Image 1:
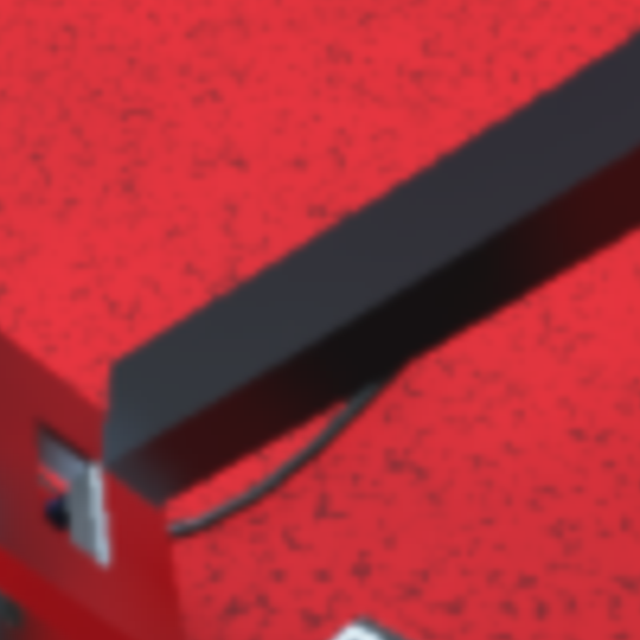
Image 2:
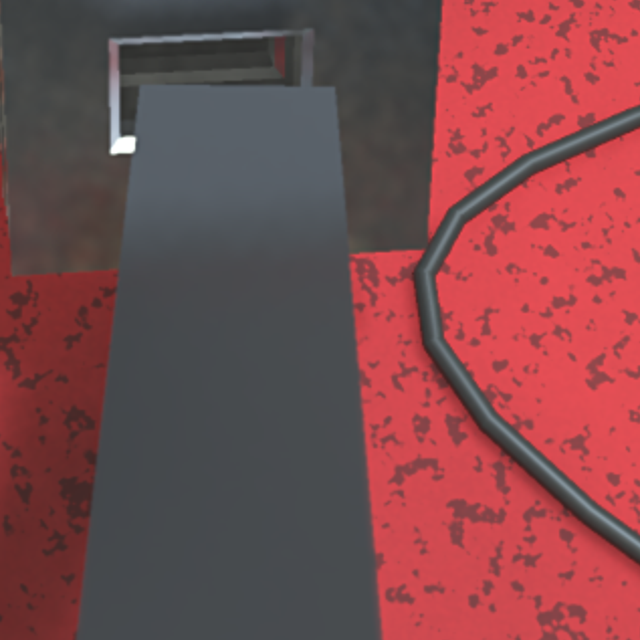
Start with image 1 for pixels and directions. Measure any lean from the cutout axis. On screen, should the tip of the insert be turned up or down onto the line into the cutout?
down

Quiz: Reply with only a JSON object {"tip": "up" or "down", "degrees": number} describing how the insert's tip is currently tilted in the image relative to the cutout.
{"tip": "up", "degrees": 5.5}

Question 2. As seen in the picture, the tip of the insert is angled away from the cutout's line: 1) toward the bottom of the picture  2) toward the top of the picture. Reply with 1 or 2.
2

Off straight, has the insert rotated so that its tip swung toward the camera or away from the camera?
Away from the camera

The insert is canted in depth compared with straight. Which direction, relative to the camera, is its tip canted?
Away from the camera

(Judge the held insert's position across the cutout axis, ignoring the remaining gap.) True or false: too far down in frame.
False

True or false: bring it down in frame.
True
